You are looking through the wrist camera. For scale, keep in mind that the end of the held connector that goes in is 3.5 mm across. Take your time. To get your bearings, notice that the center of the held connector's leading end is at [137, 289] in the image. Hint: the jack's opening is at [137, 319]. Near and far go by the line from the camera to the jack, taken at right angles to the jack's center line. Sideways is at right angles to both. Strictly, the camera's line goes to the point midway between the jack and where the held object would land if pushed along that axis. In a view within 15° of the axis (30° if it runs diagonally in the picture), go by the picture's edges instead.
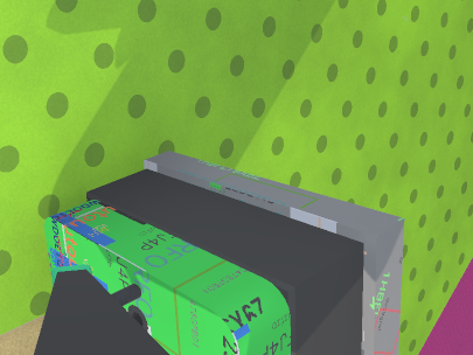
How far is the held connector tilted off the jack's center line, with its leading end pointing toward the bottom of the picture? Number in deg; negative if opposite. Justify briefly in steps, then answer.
Leading end at [137, 289]
30 mm back along its center line: [32, 341]
If it were straight, that would be at [32, 345]
The difference has a component of 3.4 px toward the top of the picture
At about 4.98 px/mm, that's 3.4 / 4.98 = 0.7 mm
Its rear end leans asin(0.7 / 30) = 1° that way, so its leading end points toward the bottom of the picture
So: 1

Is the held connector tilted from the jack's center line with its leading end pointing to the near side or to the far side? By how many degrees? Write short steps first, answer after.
Leading end at [137, 289]
30 mm back along its center line: [32, 341]
If it were straight, that would be at [32, 345]
The difference has a component of 2.1 px to the near side
At about 1.59 px/mm, that's 2.1 / 1.59 = 1.3 mm
Its rear end leans asin(1.3 / 30) = 2° that way, so its leading end points to the far side
So: 2 deg to the far side

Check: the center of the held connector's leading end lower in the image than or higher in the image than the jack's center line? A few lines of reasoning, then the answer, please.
Leading end at [137, 289], jack at [137, 319]
Gap along the axis ≈ 0.2 mm
Pushed straight in, it lands at [138, 289]
Its miss has a component of 26.0 px toward the top of the picture
Scale that way ≈ 4.39 px/mm
Offset = 26.0 / 4.39 = 5.9 mm
So: higher

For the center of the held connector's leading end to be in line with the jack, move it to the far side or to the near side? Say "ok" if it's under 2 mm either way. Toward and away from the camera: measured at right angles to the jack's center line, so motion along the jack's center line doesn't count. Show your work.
Leading end at [137, 289], jack at [137, 319]
Gap along the axis ≈ 0.2 mm
Pushed straight in, it lands at [138, 289]
Its miss has a component of 14.8 px to the near side
Scale that way ≈ 2.07 px/mm
Offset = 14.8 / 2.07 = 7.1 mm
So: far side

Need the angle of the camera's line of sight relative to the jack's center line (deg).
60
